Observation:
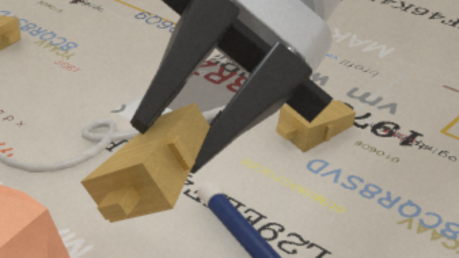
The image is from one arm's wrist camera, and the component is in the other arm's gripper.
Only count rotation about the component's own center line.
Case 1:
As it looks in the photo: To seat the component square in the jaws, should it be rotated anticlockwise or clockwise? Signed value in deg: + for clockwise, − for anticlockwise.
-26
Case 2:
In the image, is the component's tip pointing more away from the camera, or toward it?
Toward
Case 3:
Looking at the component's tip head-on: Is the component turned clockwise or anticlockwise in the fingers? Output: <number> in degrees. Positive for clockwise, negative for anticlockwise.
26
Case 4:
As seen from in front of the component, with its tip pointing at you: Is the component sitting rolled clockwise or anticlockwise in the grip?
Clockwise
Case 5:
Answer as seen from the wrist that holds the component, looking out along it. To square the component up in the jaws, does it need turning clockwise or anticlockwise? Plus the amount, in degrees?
26° clockwise
